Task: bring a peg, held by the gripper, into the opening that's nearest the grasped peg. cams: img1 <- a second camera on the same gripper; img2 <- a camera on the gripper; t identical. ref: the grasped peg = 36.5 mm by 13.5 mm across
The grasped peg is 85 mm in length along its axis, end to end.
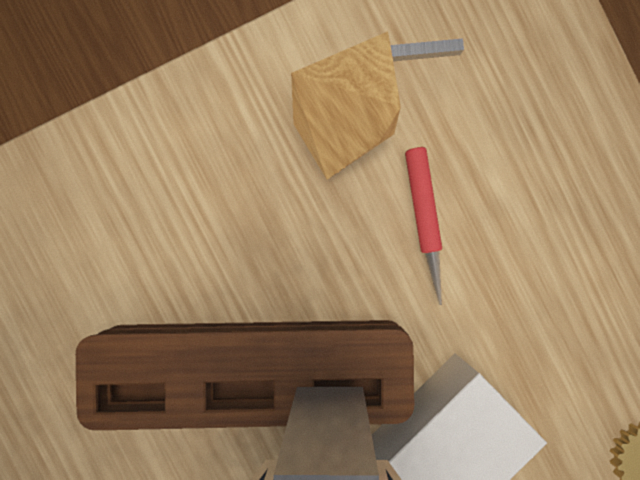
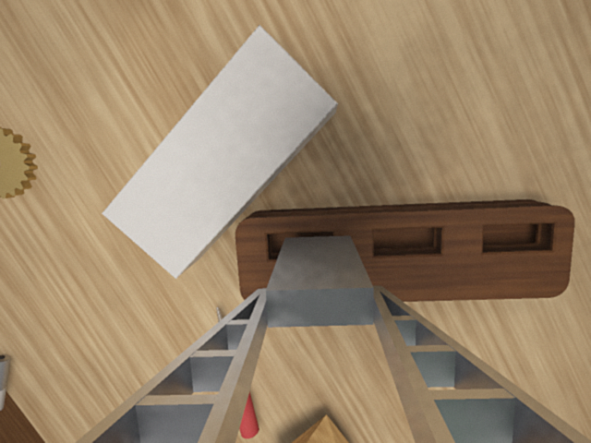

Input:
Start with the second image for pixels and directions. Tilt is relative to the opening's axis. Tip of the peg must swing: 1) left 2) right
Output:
2
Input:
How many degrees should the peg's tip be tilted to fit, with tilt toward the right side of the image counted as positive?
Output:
2°
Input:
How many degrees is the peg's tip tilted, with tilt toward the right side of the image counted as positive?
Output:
-2°
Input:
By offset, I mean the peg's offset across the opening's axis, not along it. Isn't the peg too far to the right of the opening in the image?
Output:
Yes
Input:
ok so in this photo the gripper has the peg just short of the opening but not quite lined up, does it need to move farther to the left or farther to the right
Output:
farther to the left
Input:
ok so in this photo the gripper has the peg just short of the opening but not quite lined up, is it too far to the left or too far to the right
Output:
too far to the right
